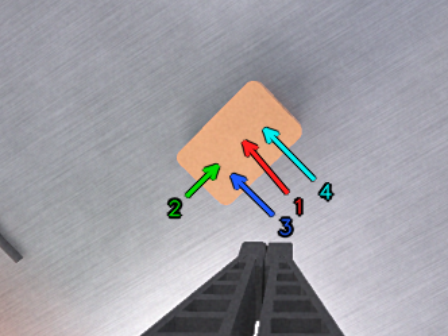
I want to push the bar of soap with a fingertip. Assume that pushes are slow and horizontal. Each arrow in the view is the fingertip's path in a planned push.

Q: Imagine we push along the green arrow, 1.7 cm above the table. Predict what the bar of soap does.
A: It slides along with almost no turn.
